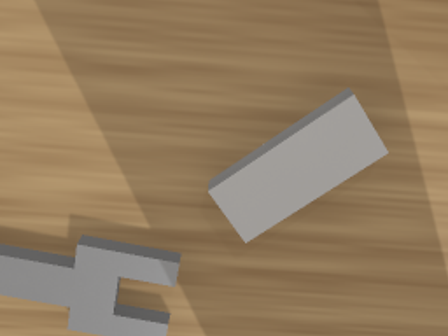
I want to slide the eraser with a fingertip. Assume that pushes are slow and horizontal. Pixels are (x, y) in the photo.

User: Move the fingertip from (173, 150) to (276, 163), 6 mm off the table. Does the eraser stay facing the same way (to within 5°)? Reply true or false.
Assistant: false
